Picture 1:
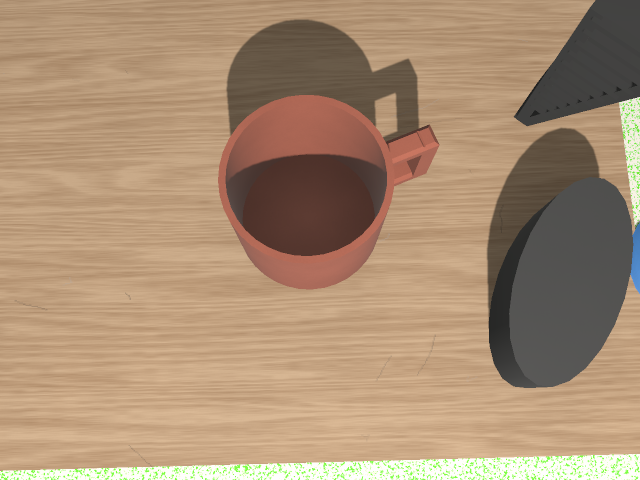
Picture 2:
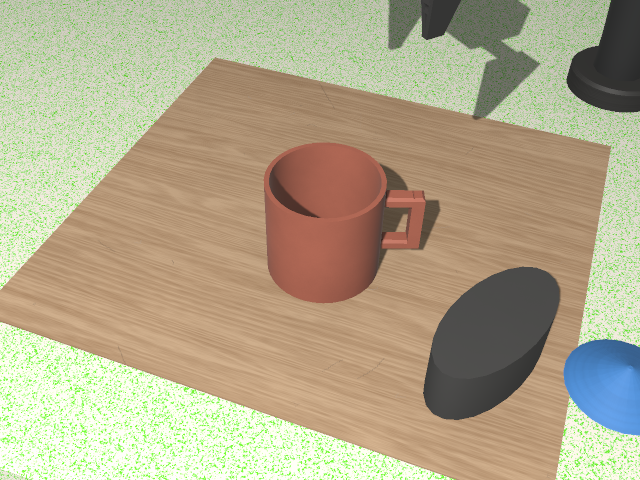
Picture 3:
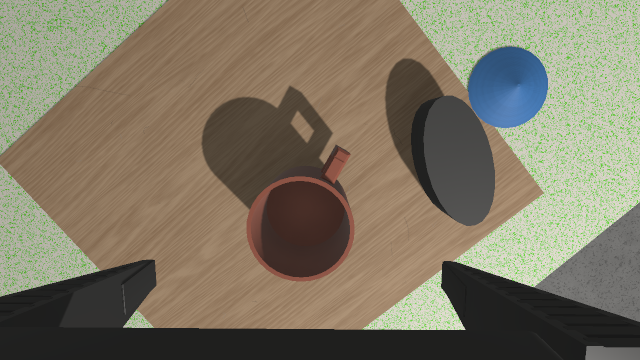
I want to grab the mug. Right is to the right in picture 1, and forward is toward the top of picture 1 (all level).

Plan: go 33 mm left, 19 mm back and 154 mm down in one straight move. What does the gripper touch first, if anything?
Nothing
